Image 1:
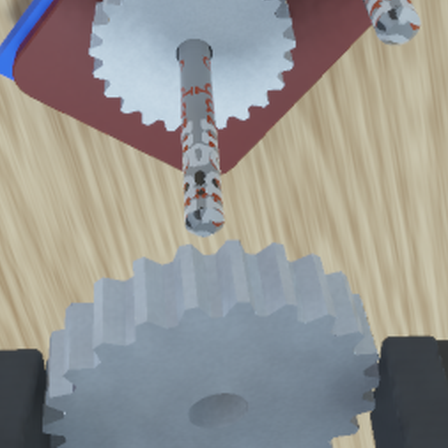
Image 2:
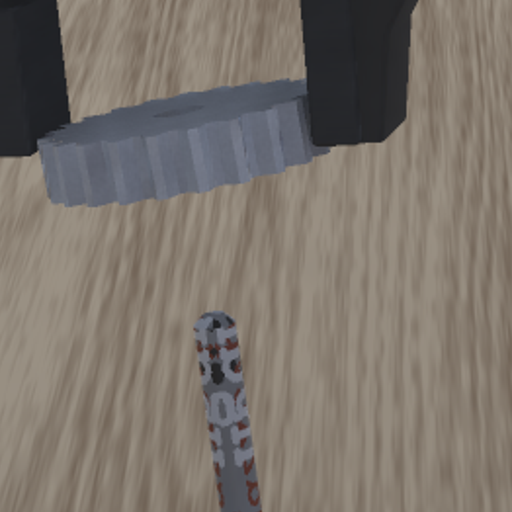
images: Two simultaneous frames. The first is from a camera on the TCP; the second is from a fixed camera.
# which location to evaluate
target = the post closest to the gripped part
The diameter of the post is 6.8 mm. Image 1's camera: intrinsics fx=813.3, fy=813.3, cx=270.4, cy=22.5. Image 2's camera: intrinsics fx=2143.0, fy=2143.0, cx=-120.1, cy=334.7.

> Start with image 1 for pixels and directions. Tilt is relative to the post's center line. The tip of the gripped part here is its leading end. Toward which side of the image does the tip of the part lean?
Left
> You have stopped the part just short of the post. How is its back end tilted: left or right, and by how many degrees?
Right, 3.1°
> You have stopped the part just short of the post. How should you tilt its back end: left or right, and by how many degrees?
Left, 3.1°
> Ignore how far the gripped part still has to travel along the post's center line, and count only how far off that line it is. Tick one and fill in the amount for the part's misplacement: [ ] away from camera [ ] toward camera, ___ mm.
Toward camera, 2 mm
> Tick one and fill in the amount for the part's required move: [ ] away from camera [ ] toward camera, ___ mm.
Away from camera, 2 mm
